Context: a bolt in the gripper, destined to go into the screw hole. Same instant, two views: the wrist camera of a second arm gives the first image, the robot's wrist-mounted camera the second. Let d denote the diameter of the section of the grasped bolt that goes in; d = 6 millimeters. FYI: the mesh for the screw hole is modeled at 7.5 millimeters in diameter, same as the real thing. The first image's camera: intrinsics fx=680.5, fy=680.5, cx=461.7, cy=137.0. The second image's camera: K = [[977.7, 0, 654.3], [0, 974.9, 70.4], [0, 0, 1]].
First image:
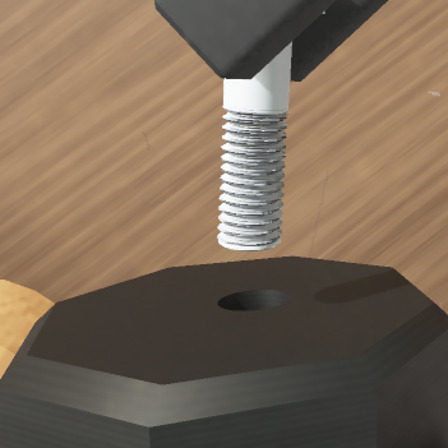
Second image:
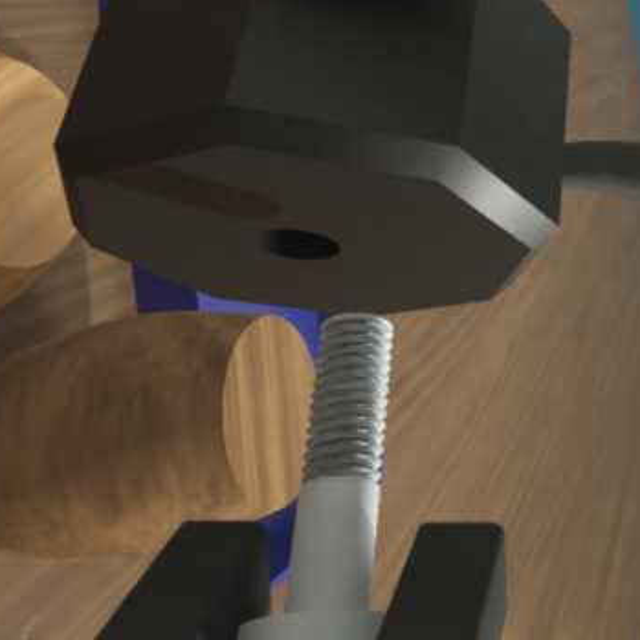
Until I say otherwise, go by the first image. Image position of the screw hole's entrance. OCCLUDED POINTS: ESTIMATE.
(254,299)
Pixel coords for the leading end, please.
(249,241)
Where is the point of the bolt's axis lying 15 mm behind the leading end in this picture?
(257,87)
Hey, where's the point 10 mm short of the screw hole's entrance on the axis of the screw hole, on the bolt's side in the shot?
(252,207)
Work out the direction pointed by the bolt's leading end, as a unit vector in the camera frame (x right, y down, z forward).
[-0.10, 0.98, 0.16]
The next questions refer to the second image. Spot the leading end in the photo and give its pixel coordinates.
(357,325)
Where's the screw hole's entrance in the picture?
(297,245)
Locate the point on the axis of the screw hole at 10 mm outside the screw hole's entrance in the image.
(274,355)
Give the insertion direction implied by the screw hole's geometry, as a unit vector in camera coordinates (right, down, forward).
[0.01, -0.85, 0.53]
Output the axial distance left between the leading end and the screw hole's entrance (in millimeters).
8 mm
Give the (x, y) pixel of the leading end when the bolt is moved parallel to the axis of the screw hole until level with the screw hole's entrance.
(372,237)
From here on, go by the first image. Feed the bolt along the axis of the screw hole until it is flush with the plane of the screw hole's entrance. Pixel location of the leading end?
(251,322)
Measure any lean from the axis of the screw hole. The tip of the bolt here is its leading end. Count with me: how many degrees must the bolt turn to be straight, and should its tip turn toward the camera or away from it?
7 degrees, toward the camera.
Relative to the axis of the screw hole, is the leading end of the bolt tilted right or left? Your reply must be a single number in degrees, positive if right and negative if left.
-4
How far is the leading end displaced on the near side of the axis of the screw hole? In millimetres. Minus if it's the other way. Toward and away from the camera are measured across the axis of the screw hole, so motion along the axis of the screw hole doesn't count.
7
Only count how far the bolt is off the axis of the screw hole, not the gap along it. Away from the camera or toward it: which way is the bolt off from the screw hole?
toward
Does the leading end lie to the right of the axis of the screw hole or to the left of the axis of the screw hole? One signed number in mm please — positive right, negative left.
0
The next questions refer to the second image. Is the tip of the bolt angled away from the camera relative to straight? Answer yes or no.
yes
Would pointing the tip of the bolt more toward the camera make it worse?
No
